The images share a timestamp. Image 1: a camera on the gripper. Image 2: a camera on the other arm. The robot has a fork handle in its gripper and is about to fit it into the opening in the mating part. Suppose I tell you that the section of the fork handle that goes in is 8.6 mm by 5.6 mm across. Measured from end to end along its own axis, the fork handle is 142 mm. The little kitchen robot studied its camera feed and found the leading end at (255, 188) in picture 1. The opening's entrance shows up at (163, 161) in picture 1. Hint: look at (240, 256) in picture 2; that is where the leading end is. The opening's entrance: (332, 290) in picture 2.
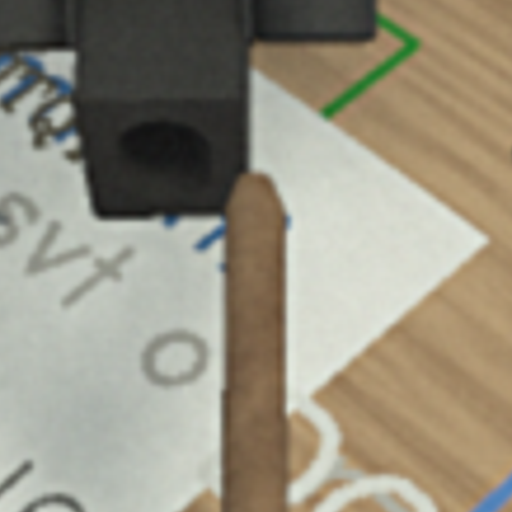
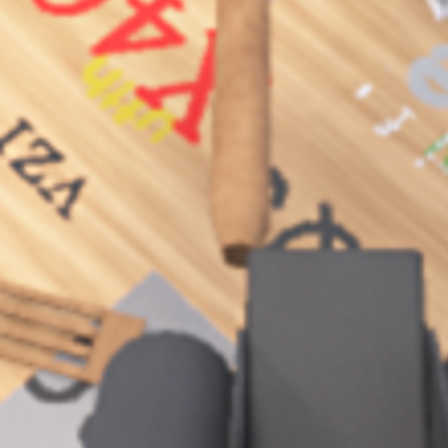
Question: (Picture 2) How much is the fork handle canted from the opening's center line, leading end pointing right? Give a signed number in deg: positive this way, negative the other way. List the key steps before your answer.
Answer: Leading end at (240, 256)
20 mm back along its center line: (242, 83)
If it were straight, that would be at (242, 78)
The difference has a component of 0.2 px left
At about 9.79 px/mm, that's 0.2 / 9.79 = 0.0 mm
Its back end leans asin(0.0 / 20) = 0° that way
Final answer: 0

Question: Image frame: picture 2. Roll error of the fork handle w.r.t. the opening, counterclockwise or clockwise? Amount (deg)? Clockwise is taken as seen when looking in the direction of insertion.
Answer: clockwise, 4°

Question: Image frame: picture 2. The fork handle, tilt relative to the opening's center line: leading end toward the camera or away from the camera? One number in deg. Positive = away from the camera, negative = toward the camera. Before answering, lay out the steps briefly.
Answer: Leading end at (240, 256)
20 mm back along its center line: (242, 83)
If it were straight, that would be at (242, 78)
The difference has a component of 4.5 px away from the camera
At about 5.25 px/mm, that's 4.5 / 5.25 = 0.9 mm
Its back end leans asin(0.9 / 20) = 3° that way, so its leading end points toward the camera
Final answer: -3

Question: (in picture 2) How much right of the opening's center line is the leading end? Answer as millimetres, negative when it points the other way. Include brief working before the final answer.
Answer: Leading end at (240, 256), opening at (332, 290)
Gap along the axis ≈ 3.6 mm
Pushed straight in, it lands at (239, 290)
Its miss has a component of 92.5 px left
Scale that way ≈ 10.62 px/mm
Offset = 92.5 / 10.62 = 8.7 mm
Final answer: -8.7
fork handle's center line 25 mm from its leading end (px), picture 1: (254, 419)
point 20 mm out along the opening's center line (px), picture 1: (156, 333)
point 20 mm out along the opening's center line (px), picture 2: (328, 108)
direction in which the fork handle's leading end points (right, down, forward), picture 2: [0.00, 0.85, -0.52]
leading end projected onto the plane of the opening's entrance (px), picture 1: (255, 159)

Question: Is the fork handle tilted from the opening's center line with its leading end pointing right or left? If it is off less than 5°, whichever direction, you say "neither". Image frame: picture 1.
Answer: neither

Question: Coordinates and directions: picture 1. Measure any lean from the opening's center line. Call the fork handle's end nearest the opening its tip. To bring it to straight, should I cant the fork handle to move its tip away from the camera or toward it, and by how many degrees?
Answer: Tip away from the camera, 2°

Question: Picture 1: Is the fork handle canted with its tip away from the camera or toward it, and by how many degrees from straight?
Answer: Tip toward the camera, 2°
